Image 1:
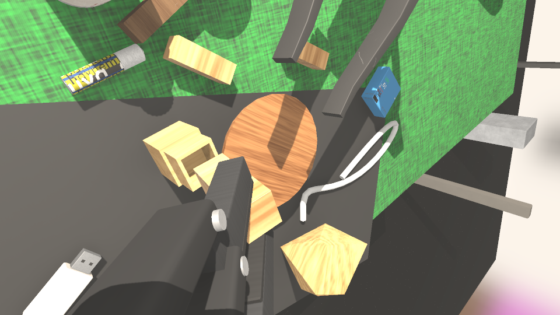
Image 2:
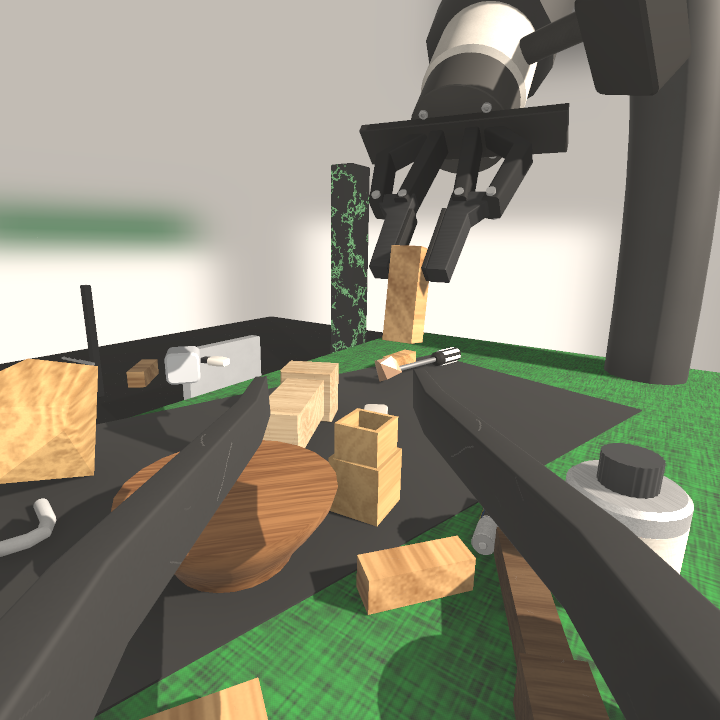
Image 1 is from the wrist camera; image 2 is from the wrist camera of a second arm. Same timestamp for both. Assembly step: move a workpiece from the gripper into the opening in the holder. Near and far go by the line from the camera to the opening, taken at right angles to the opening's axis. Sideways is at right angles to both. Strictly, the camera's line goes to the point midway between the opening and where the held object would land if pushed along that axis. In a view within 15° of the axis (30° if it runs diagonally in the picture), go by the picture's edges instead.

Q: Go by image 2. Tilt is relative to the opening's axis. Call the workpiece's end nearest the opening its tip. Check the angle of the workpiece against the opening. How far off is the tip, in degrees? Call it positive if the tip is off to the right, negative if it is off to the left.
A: -4°

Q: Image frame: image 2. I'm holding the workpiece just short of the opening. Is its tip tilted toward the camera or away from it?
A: Toward the camera.

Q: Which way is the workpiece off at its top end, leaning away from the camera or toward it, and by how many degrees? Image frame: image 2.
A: Away from the camera, 7°

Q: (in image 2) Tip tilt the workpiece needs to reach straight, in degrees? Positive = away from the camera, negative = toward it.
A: +7°

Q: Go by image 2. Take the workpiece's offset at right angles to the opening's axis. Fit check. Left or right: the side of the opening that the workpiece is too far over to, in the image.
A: Right

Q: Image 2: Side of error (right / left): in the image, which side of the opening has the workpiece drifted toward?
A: Right

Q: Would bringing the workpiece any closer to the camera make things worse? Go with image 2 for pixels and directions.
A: No
